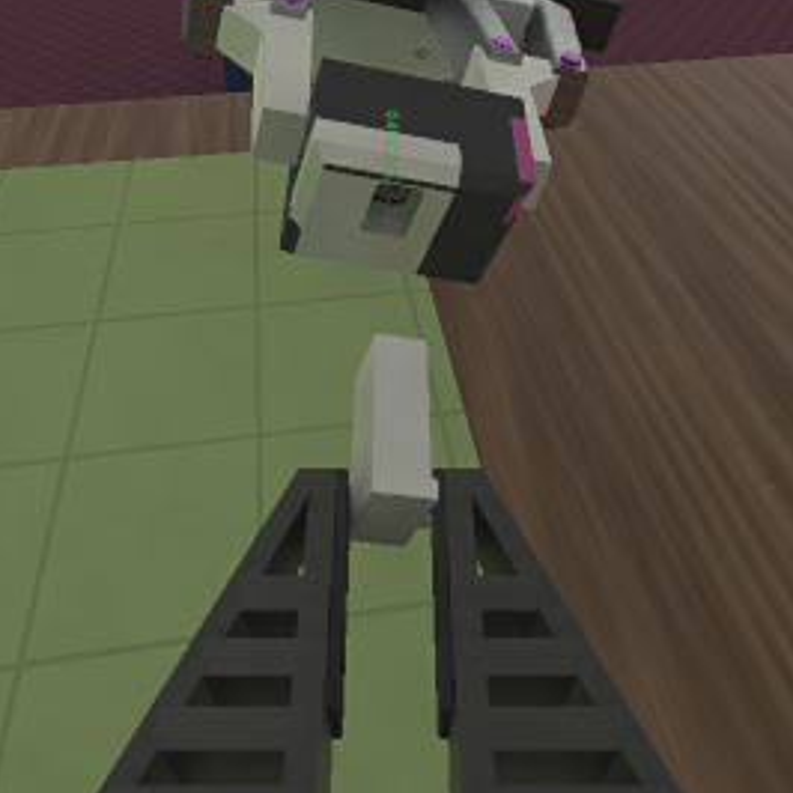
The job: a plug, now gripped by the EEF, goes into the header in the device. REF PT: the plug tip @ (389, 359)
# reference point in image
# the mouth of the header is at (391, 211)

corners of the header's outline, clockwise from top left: (378, 181), (426, 190), (404, 238), (358, 231)
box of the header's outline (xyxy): [358, 181, 426, 238]
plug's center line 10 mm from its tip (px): (389, 439)
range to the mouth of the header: 13.6 cm
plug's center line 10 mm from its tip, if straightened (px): (389, 439)
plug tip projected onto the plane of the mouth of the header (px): (390, 199)
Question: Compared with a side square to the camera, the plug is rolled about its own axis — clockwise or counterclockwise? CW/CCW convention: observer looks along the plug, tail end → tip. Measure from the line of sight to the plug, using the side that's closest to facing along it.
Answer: clockwise
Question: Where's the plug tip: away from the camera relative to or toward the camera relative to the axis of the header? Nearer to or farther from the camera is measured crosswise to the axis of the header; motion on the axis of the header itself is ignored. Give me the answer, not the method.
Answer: toward
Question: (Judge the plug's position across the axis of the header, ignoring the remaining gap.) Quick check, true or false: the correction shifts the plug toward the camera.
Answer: False
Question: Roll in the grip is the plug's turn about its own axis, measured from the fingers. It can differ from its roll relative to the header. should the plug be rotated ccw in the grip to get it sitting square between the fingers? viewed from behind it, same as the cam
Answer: yes
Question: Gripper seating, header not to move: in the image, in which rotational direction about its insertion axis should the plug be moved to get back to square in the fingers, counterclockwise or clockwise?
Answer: Counterclockwise
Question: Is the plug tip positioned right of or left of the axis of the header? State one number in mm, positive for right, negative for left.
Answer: -0.2
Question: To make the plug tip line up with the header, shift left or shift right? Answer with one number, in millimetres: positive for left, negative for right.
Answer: -0.2
